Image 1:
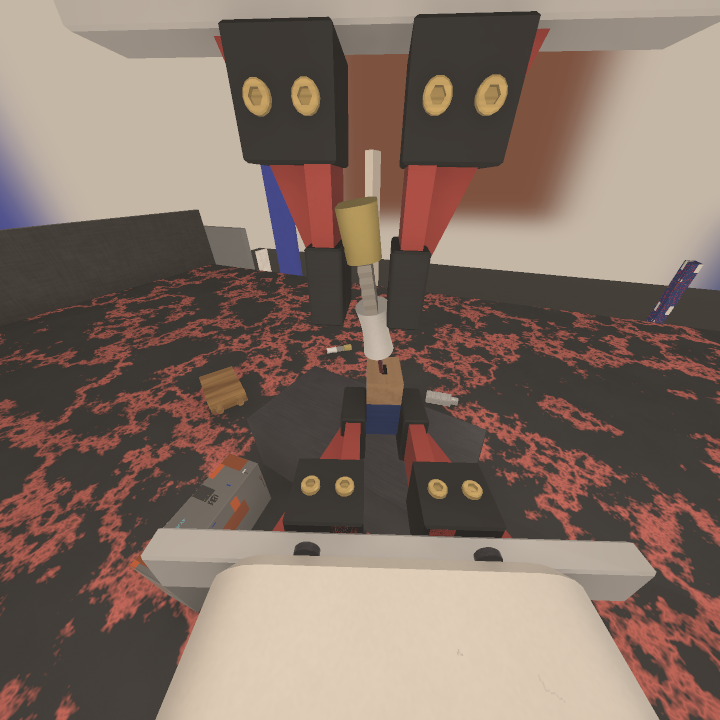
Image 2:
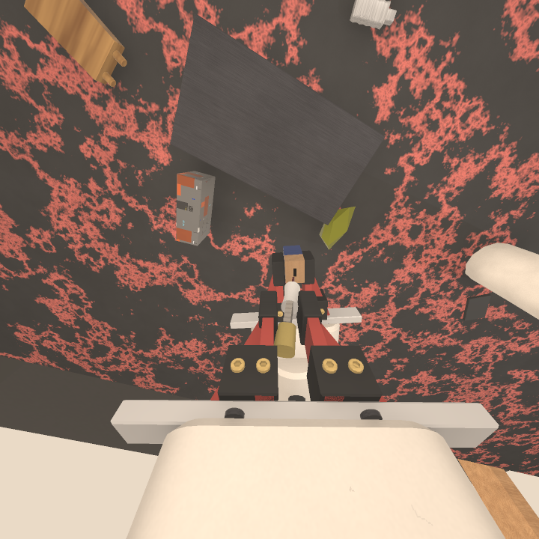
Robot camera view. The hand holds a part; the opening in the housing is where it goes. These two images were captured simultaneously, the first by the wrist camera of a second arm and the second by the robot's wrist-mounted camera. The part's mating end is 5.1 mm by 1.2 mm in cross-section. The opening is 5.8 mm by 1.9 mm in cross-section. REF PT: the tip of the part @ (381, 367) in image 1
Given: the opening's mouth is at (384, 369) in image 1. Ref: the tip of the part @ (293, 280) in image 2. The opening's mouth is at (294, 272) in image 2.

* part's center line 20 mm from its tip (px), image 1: (373, 313)
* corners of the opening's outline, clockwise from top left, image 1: (381, 364), (386, 364), (387, 374), (381, 374)
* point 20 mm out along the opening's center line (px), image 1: (388, 314)
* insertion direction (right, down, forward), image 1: [-0.01, 0.83, 0.56]
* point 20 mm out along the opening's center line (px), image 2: (298, 292)
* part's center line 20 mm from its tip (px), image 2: (290, 304)
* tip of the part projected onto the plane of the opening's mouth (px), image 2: (292, 277)
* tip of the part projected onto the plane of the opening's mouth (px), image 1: (380, 375)
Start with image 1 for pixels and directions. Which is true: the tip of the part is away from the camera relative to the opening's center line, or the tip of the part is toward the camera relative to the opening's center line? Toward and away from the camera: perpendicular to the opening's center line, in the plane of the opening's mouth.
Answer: toward
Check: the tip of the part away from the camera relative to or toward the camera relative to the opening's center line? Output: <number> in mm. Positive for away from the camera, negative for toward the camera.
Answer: -3.4
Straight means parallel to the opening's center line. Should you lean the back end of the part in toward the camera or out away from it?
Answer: away
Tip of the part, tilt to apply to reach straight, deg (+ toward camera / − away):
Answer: 7.1°
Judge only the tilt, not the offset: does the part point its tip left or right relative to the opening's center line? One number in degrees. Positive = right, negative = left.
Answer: 9.5
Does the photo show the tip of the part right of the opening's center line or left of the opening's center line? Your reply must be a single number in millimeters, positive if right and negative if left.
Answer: -0.9
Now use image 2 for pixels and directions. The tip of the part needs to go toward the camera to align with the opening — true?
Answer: yes
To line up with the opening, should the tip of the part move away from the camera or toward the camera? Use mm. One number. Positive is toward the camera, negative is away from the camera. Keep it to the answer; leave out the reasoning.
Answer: 3.1
